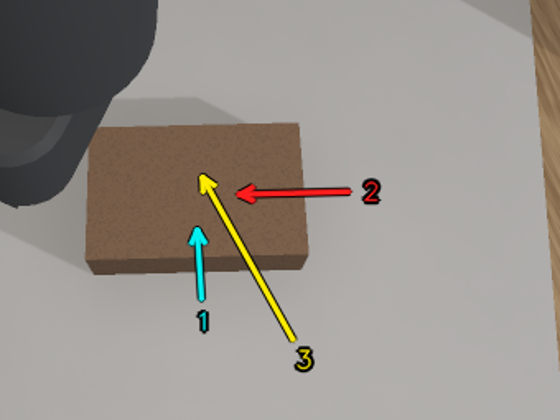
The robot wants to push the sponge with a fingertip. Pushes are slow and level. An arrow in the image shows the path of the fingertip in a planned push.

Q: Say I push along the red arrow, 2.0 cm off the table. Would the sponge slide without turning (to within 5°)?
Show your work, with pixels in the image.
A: The push goes from (348, 191) to (239, 194).
In the image, it goes mostly left.
The center of mass is at (196, 199). Projected to the push's height, it's at (195, 195).
The push's line passes through the center of mass.
Pushing left, through the center of mass, slides it with almost no turn.
Answer: Yes
